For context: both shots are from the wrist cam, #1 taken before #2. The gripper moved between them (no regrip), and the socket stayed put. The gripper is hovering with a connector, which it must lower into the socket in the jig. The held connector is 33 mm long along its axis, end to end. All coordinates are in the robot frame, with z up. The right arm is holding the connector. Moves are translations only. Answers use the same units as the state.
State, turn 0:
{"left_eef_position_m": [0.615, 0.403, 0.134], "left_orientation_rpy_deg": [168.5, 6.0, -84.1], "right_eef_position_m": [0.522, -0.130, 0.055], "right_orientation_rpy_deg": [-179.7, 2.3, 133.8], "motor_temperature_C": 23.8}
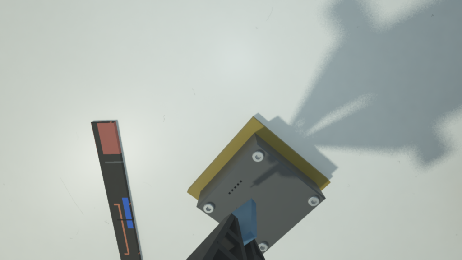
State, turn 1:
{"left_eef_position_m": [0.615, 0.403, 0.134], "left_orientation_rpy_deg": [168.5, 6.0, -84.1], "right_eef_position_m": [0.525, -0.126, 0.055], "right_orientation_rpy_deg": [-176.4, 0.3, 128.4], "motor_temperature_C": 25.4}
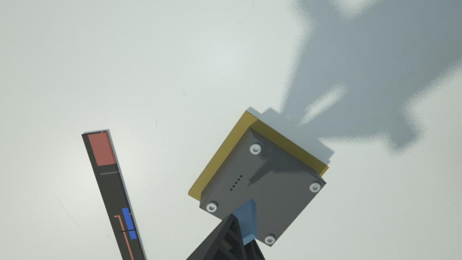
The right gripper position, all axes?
[0.525, -0.126, 0.055]
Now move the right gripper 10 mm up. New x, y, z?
[0.525, -0.126, 0.065]
